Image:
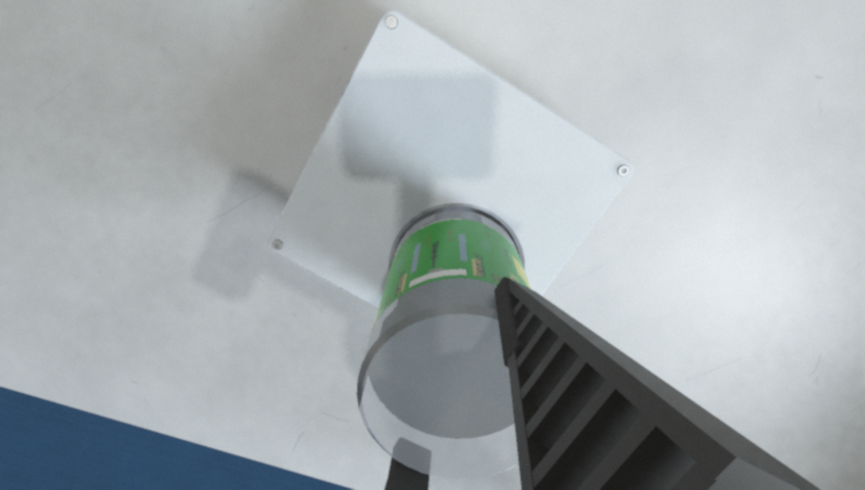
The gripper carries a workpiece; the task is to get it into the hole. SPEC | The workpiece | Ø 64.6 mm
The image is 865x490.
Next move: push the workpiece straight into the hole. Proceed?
Yes. It's lined up and straight, so push it straight in.
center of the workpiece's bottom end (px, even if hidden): x=456, y=270
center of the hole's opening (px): x=456, y=269
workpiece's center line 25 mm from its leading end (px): x=456, y=291
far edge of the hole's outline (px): x=458, y=326
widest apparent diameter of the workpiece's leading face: 119 px
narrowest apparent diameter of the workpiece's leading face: 109 px
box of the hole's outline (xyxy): [392, 207, 520, 325]
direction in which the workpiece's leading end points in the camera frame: [0.03, -0.34, 0.94]
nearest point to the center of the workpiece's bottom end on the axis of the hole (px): x=456, y=270
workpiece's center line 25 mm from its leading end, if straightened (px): x=456, y=291
